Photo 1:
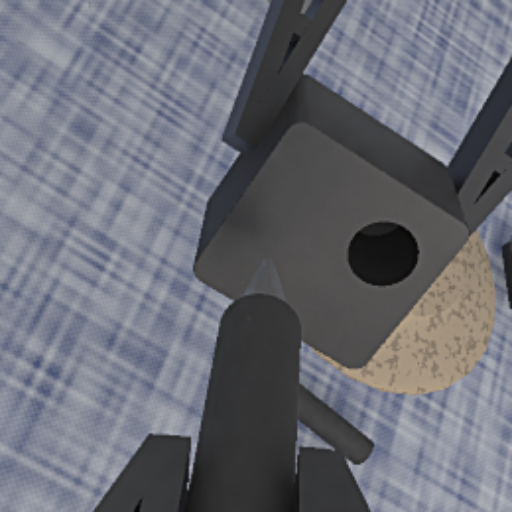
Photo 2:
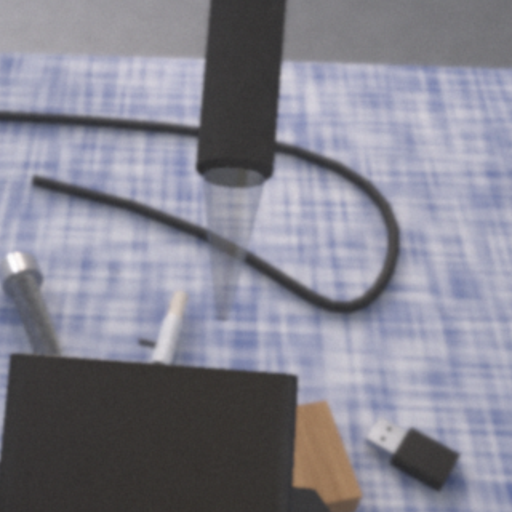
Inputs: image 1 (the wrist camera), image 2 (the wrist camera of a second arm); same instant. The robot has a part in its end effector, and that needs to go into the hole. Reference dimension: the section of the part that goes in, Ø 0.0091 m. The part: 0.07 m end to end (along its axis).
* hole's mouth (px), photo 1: (383, 254)
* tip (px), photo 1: (267, 263)
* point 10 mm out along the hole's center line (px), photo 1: (387, 281)
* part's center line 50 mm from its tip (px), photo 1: (246, 449)
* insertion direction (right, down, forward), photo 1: [0.05, -0.44, 0.89]
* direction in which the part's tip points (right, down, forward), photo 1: [0.07, -0.44, 0.90]
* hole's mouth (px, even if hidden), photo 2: (96, 366)
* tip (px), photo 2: (222, 319)
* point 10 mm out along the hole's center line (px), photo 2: (102, 291)
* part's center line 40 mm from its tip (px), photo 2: (244, 52)
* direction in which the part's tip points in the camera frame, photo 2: [-0.09, 0.99, -0.14]
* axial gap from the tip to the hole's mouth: 8.7 mm
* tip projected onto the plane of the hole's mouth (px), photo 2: (218, 381)
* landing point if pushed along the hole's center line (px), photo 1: (269, 240)
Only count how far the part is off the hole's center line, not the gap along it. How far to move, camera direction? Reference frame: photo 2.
8.7 mm toward the camera.
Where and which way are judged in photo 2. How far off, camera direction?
8.7 mm too far from the camera.
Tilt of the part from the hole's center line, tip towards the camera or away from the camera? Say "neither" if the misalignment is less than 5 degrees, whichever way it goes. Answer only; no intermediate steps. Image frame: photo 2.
neither
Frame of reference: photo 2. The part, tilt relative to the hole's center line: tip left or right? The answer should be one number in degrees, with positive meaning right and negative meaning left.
-1
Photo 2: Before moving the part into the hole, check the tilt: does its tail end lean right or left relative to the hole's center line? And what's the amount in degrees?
right, 1 degree
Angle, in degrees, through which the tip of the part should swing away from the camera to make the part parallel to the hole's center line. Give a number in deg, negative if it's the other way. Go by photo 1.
0
